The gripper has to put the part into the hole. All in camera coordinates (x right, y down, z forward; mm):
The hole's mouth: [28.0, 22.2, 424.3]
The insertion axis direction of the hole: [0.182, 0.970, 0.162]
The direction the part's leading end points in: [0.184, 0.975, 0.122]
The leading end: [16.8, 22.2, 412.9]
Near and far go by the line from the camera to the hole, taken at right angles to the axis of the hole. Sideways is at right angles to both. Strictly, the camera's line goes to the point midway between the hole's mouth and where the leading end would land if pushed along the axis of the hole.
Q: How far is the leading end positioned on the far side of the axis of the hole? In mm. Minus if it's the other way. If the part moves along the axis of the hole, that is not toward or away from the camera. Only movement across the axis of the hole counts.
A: -11.4
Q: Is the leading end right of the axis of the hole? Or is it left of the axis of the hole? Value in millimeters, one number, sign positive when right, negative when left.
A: -10.5
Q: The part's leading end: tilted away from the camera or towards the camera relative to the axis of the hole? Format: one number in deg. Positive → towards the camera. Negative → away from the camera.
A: 2
